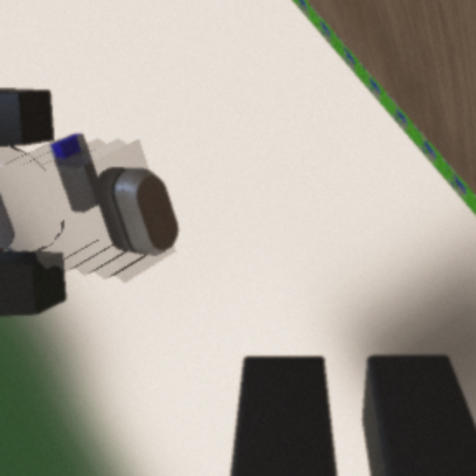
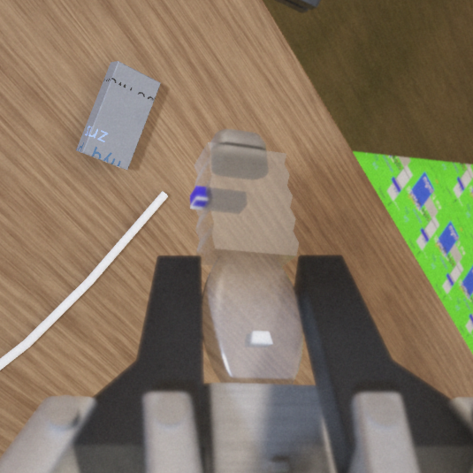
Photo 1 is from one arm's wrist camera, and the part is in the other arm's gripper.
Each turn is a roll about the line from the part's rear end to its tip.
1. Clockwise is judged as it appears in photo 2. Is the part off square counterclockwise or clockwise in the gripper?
clockwise
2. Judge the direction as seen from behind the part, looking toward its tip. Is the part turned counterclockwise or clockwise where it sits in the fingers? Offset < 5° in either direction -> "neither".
clockwise
